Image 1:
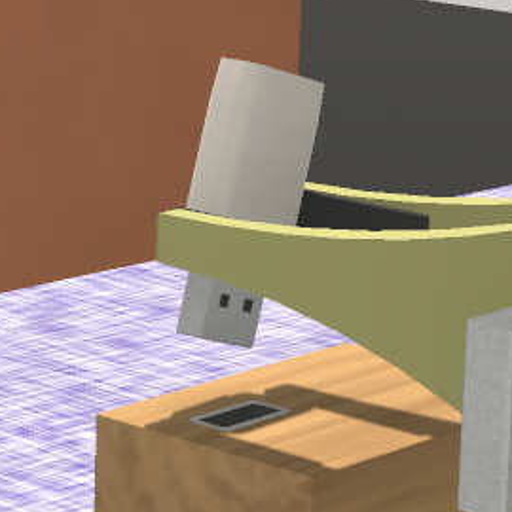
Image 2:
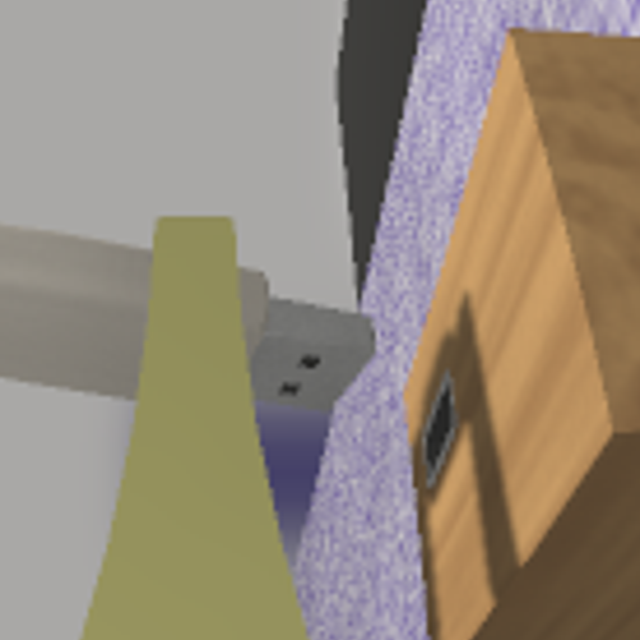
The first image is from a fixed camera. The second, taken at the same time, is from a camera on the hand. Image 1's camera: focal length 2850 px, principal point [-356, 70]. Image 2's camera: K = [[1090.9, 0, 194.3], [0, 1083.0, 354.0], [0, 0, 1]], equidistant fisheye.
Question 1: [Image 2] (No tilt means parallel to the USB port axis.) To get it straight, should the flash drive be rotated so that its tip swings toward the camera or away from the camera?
Toward the camera

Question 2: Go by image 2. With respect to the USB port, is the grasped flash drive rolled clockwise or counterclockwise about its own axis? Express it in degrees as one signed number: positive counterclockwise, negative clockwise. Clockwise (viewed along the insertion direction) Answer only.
0

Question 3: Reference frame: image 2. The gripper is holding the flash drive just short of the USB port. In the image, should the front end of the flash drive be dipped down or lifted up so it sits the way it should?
up

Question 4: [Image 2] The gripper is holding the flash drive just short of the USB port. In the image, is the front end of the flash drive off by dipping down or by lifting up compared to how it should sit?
down

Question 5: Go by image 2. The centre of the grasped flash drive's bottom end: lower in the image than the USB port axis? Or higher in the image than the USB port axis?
Higher

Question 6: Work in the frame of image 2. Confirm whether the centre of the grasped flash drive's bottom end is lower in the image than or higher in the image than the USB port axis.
Higher

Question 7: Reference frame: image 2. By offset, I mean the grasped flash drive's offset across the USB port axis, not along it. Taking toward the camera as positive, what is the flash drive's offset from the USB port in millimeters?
-1.5 mm

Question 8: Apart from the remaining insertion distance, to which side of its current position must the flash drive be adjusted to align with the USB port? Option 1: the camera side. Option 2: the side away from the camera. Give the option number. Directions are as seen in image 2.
1

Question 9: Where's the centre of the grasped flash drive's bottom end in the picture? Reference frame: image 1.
[214, 340]

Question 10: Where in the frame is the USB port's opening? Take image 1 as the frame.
[239, 415]

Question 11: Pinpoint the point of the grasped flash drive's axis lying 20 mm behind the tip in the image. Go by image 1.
[245, 198]

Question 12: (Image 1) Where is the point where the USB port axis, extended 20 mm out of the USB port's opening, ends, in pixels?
[244, 272]

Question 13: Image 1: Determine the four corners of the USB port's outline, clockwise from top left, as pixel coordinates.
[196, 420], [254, 403], [282, 410], [224, 428]

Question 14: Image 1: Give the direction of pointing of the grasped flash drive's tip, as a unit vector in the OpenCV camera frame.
[-0.22, 0.98, -0.02]

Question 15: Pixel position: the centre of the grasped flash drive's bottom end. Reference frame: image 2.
[351, 366]

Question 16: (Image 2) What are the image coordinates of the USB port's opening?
[438, 431]

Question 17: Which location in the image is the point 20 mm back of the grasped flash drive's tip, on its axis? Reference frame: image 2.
[159, 331]

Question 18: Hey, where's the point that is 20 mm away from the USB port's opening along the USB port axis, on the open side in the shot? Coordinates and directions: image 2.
[240, 432]

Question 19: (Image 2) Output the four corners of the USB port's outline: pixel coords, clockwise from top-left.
[447, 379], [453, 421], [430, 479], [425, 440]

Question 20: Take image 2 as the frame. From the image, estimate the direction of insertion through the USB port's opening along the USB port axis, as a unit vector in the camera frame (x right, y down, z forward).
[1.00, 0.00, 0.00]

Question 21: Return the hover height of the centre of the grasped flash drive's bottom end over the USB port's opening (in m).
0.0088

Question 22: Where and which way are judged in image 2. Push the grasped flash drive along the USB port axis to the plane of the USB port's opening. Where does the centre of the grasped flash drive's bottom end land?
[435, 366]

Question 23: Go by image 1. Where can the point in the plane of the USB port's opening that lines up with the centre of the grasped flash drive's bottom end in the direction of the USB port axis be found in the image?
[212, 402]

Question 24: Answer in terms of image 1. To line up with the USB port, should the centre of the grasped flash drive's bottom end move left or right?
Right

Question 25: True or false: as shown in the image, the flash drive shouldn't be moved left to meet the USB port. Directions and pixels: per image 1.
True
